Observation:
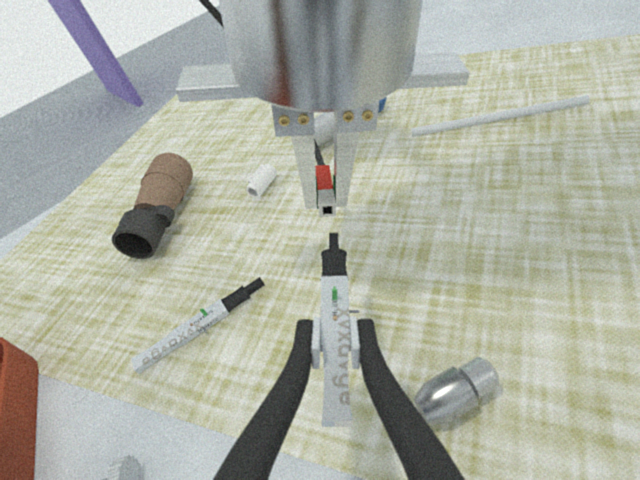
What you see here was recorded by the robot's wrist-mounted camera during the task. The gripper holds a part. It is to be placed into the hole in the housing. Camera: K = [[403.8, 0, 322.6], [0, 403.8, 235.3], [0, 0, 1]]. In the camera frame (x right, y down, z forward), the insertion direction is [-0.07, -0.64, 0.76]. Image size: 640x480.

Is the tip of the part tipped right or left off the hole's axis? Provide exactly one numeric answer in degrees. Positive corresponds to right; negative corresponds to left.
+5
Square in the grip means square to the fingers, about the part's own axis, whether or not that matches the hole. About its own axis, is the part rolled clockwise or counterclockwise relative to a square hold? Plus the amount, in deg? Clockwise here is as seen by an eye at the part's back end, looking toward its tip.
Hard to tell from this view: somewhere between 17° clockwise and 17° counterclockwise. I'd look again from closer, or from another side.
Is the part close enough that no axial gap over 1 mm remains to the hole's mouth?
No
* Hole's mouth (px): (327, 210)
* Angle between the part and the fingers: 25°
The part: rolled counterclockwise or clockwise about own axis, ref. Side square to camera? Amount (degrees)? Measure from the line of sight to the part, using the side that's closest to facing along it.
Hard to tell from this view: somewhere between 23° clockwise and 11° counterclockwise. I'd look again from closer, or from another side.
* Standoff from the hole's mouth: 22.3 mm
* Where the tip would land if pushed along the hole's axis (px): (329, 208)
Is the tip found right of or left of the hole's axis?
Right
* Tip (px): (333, 235)
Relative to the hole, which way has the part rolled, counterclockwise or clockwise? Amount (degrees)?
Hard to tell from this view: somewhere between 30° clockwise and 5° counterclockwise. I'd look again from closer, or from another side.
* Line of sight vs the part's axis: 43°
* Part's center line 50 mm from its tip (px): (335, 325)
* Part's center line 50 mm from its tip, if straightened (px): (345, 321)
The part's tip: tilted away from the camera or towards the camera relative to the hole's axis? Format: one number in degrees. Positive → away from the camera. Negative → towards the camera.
-2
